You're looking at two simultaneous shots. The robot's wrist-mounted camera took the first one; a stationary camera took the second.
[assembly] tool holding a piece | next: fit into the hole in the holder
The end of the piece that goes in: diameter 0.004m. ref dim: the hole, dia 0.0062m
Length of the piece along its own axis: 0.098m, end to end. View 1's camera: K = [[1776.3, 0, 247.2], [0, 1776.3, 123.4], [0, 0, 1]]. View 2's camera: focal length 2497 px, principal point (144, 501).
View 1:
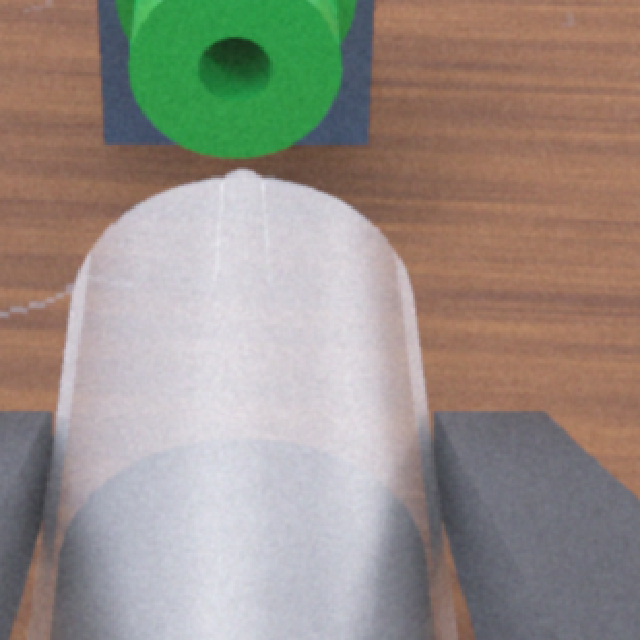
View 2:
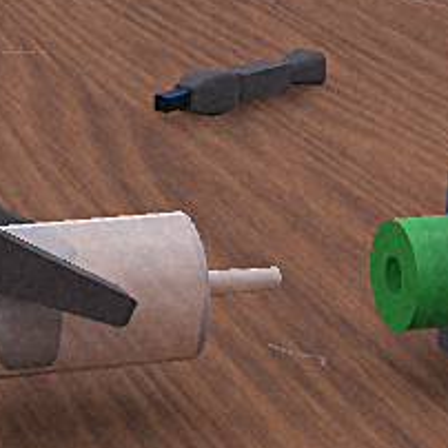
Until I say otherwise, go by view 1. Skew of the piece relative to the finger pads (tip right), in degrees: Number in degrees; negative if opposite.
0
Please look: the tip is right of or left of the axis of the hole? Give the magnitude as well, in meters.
0.0006 m right
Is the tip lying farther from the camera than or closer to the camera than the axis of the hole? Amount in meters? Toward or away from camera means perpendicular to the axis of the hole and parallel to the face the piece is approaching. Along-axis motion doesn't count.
0.0016 m closer
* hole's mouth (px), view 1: (235, 69)
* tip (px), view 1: (242, 188)
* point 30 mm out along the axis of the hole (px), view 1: (233, 287)
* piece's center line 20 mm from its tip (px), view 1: (242, 363)
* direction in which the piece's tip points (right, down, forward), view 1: [0.00, -0.53, 0.85]
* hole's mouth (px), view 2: (393, 275)
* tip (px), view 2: (277, 277)
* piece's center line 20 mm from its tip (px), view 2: (155, 288)
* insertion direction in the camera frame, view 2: [0.94, -0.11, 0.32]
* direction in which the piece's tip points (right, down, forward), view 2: [0.94, -0.11, 0.32]
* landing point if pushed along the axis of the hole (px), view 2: (395, 267)
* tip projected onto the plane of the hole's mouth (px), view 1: (242, 52)
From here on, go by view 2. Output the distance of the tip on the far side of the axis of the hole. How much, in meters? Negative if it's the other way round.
-0.0011
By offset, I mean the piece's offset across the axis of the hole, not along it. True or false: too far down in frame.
False
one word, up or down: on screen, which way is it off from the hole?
up
